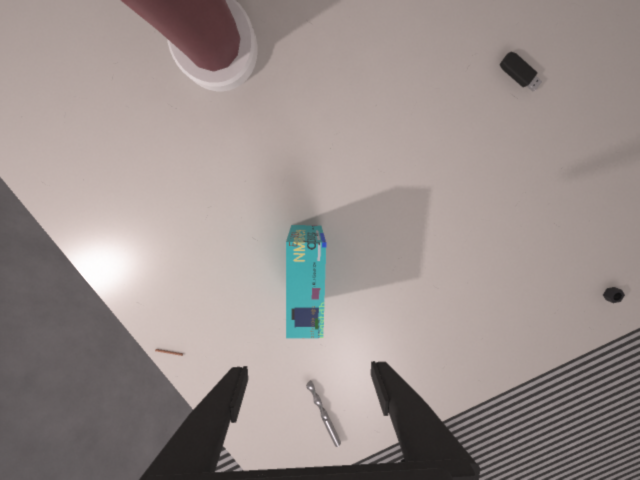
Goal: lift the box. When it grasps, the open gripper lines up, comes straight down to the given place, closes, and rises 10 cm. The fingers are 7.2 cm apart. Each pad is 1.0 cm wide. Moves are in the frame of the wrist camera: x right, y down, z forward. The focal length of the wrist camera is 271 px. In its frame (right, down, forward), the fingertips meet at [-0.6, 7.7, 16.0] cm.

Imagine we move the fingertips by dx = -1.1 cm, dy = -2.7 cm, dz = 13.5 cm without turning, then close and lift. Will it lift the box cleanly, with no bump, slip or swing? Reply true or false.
true
